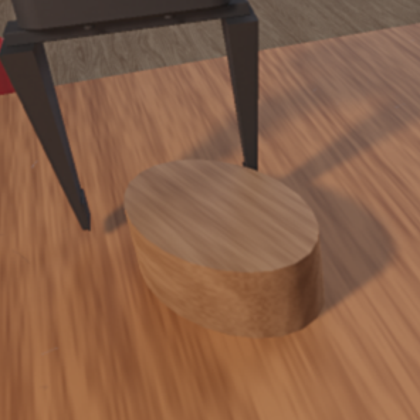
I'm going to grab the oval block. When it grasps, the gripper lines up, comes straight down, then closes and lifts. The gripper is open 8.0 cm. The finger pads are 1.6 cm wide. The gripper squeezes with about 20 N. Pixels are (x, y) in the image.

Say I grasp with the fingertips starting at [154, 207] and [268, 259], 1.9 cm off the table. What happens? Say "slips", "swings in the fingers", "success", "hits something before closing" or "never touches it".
hits something before closing
